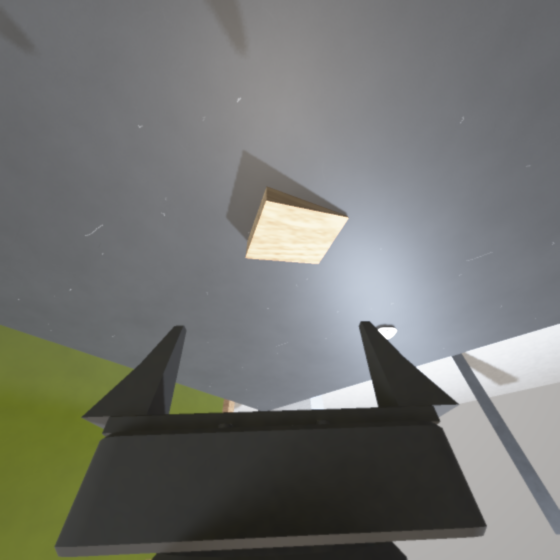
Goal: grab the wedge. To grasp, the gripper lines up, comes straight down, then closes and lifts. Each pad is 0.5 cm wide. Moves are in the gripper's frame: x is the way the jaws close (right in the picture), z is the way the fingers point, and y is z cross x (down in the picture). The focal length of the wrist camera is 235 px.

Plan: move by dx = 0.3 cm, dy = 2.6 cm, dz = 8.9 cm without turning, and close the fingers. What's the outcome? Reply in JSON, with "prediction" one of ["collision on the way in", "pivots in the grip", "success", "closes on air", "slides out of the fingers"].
{"prediction": "slides out of the fingers"}

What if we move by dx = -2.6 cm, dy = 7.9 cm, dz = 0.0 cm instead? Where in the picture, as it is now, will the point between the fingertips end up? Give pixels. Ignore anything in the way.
(241, 384)

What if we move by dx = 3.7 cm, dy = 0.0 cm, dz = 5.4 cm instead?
(325, 259)

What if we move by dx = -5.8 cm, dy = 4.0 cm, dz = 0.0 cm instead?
(185, 362)

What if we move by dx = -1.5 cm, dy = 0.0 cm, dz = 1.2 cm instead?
(247, 307)

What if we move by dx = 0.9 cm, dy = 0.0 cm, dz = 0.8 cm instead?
(288, 312)

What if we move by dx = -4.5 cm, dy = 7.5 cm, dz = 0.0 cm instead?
(216, 383)

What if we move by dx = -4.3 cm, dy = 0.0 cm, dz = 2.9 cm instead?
(204, 287)

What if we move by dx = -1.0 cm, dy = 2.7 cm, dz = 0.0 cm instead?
(258, 350)
